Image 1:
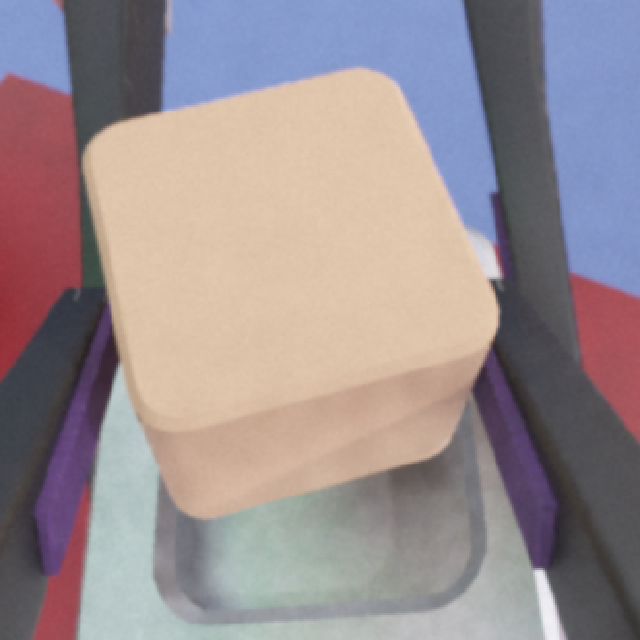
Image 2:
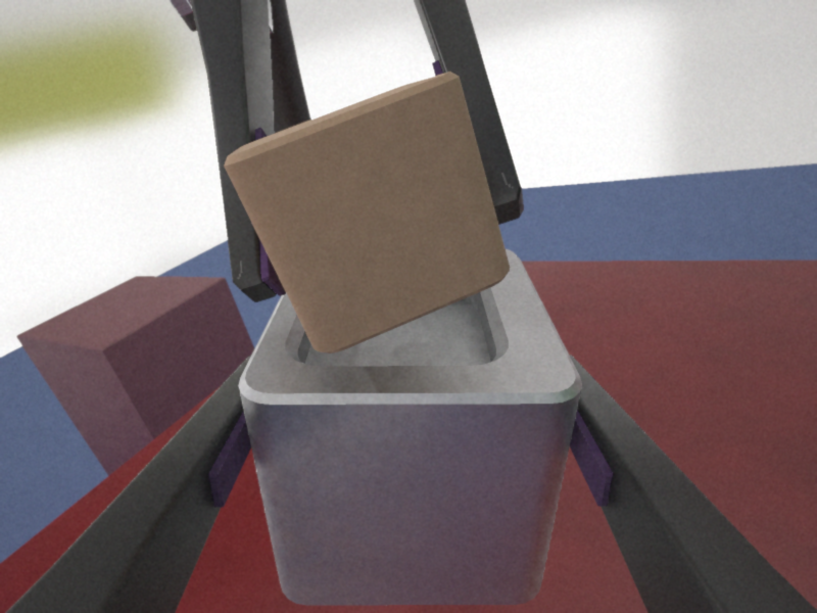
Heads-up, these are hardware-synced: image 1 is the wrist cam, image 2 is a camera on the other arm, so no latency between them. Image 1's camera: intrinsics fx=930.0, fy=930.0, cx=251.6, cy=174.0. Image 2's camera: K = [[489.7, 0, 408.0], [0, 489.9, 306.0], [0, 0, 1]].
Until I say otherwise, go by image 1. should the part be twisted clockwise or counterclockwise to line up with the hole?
clockwise
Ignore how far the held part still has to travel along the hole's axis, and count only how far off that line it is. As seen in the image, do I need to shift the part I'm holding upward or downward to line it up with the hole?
downward
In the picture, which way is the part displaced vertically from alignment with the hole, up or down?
Up
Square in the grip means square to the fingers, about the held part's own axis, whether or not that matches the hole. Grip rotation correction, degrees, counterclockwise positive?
-15°
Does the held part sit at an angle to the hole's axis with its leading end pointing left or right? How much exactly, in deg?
18 deg left
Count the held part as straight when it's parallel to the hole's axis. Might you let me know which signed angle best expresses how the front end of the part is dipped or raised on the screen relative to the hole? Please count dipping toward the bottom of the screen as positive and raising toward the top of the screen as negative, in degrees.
-3°
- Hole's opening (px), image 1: (307, 441)
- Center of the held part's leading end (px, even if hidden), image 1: (282, 353)
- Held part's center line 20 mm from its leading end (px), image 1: (279, 277)
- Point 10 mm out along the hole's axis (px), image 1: (281, 411)
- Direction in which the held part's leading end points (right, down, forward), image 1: [0.04, 0.56, 0.83]
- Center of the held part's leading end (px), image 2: (397, 285)
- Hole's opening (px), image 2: (398, 308)
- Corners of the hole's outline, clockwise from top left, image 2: (322, 271), (476, 271), (502, 358), (289, 359)
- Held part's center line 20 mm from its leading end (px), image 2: (357, 180)
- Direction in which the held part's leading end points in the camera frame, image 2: [0.32, 0.85, 0.41]
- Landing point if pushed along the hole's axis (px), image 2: (397, 327)
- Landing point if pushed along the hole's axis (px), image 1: (305, 382)
